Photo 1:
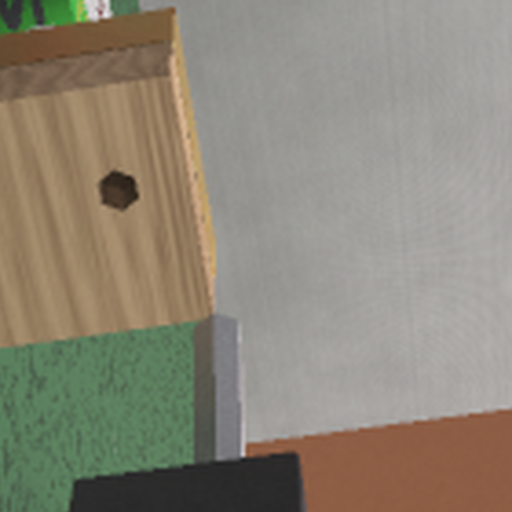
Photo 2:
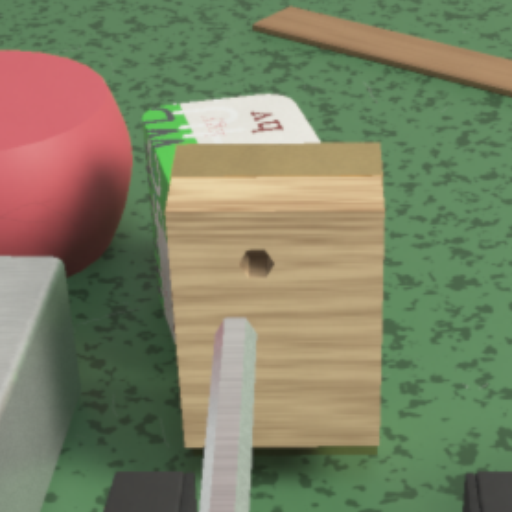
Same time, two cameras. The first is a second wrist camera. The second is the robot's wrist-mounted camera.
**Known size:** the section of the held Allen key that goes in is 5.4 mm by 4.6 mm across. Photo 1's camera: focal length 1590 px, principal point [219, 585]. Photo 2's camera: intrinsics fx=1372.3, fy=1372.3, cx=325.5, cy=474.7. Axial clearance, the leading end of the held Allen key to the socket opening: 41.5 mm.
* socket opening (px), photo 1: [118, 190]
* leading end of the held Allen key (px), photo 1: [218, 332]
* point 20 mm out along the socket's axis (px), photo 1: [109, 262]
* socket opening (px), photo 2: [256, 264]
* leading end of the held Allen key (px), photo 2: [236, 332]
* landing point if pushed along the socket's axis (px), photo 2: [248, 187]
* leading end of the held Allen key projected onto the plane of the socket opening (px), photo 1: [218, 170]
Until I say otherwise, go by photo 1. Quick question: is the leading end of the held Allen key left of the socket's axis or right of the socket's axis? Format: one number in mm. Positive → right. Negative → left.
+12.6
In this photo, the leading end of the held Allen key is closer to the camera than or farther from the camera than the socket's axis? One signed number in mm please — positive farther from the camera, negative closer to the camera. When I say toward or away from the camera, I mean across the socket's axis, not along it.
-3.7
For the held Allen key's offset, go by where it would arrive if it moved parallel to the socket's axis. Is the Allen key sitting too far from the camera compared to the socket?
No
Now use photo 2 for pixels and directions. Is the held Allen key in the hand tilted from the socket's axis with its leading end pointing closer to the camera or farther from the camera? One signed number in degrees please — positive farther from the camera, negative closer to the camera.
0
